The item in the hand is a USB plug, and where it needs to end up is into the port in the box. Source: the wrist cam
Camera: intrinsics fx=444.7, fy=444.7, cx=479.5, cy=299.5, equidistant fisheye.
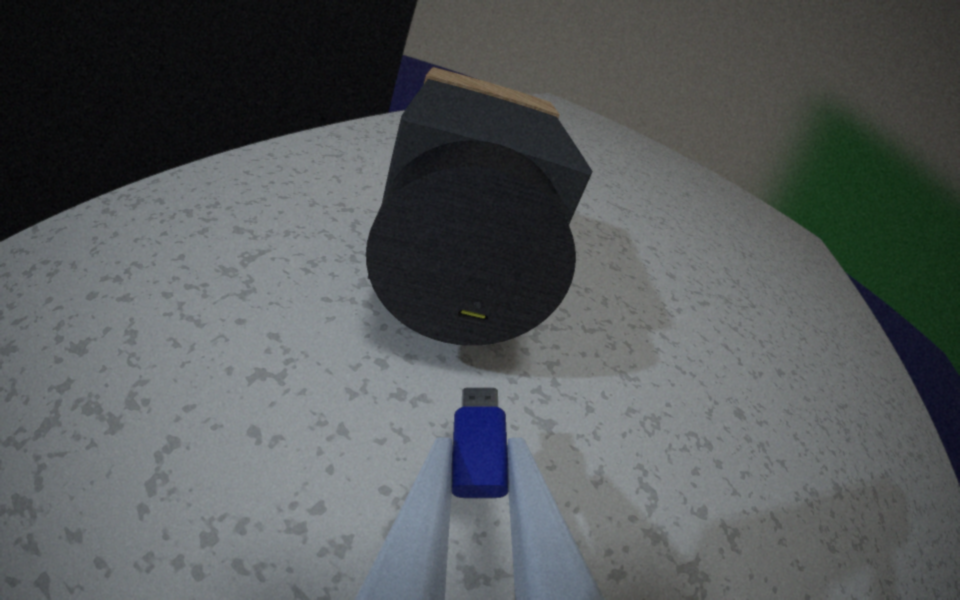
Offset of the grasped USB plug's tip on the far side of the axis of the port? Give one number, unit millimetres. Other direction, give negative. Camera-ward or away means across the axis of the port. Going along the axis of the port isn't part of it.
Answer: -0.3

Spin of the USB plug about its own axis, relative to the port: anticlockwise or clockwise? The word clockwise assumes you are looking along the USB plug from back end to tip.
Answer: Anticlockwise

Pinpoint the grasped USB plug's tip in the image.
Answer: [479, 390]

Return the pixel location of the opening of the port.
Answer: [473, 316]

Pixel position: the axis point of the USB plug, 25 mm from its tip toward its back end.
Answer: [479, 485]

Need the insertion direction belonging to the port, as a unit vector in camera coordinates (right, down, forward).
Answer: [0.00, -0.60, 0.80]

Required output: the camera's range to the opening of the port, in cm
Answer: 12.3 cm

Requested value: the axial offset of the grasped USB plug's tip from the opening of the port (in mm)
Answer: 27.4 mm

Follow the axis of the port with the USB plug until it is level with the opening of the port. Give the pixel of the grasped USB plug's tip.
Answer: [479, 315]
